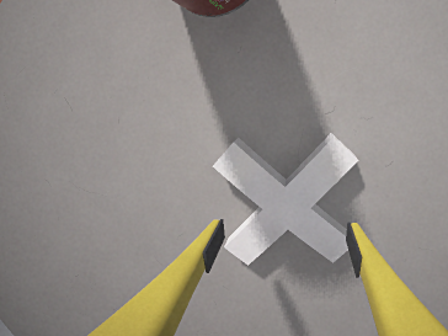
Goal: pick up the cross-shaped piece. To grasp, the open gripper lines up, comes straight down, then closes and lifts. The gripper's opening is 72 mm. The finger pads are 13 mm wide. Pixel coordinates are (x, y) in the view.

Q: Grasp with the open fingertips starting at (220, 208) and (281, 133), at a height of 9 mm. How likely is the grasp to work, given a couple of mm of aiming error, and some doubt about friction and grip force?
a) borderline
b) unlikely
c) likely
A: c
